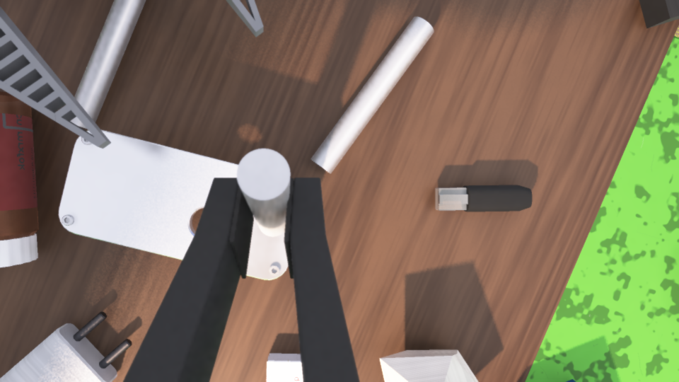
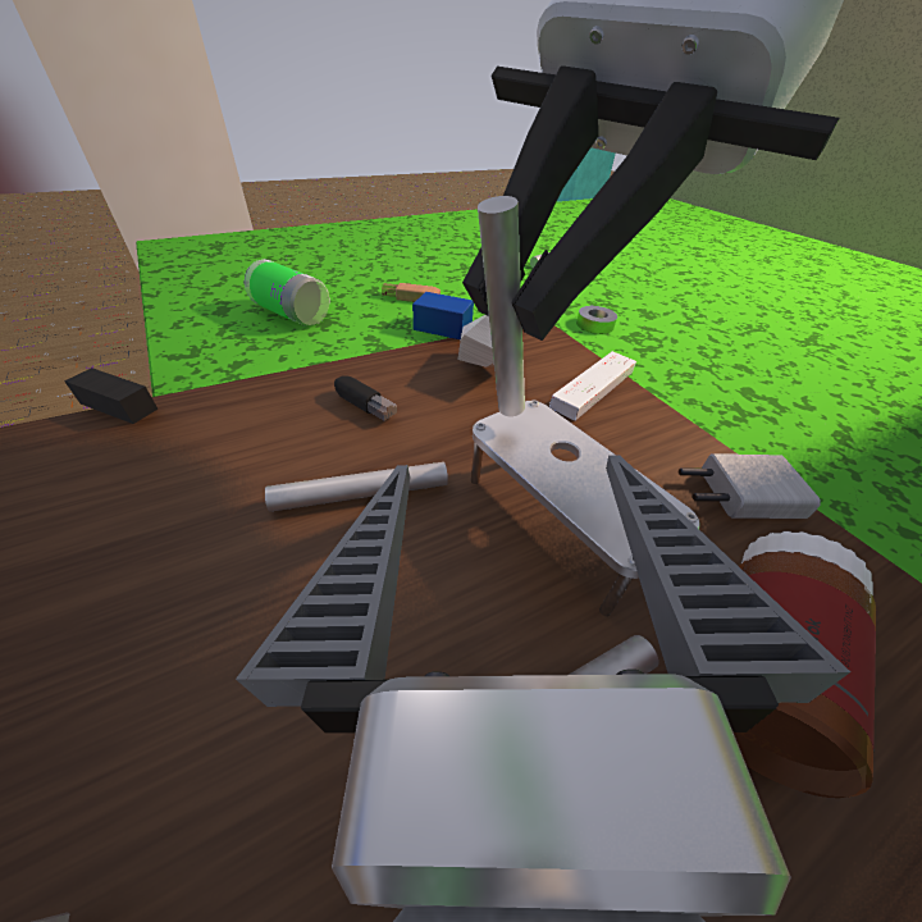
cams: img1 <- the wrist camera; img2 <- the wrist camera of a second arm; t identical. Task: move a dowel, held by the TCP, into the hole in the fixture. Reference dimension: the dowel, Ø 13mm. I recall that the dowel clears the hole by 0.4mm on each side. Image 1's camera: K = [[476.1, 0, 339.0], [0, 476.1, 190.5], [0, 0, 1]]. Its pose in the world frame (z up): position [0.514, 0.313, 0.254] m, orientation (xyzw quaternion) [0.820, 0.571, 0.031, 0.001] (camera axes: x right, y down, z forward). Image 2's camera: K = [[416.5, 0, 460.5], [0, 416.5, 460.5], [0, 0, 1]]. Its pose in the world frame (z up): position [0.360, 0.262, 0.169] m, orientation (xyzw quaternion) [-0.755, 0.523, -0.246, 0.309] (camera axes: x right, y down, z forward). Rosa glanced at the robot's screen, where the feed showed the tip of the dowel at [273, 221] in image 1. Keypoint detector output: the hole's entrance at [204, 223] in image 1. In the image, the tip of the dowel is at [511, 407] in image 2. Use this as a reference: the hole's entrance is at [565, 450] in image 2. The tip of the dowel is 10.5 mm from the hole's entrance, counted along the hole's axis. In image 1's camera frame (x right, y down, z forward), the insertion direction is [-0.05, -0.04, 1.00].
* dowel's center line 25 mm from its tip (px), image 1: [271, 213]
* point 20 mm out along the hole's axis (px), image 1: [193, 228]
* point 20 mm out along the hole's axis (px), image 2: [575, 417]
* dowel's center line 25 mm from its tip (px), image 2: [508, 366]
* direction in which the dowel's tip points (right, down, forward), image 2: [0.14, 0.62, 0.77]
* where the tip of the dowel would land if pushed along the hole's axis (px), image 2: [509, 424]
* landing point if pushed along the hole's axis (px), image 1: [275, 219]
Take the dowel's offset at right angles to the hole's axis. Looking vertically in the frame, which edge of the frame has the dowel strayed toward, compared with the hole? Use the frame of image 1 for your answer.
The top edge
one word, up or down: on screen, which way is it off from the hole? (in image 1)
up
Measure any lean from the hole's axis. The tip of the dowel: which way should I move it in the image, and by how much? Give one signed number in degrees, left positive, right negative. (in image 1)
-3.5°
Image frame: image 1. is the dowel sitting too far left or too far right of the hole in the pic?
too far right
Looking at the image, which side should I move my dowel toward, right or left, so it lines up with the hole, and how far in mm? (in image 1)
Left, 32 mm
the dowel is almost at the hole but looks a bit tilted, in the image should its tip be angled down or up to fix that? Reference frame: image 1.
its tip should be angled up.
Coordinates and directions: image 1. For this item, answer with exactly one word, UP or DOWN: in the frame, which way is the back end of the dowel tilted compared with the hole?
UP
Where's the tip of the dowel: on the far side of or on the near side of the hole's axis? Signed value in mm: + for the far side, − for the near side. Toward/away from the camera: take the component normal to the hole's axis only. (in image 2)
11
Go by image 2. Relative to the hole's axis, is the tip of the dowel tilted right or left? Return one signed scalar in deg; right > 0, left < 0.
8.6
